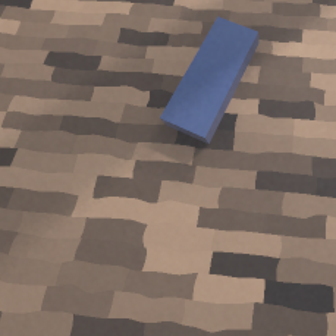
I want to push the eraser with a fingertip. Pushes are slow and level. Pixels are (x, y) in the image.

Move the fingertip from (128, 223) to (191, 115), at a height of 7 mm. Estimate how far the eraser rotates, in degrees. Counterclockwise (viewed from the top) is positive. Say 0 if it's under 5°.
0
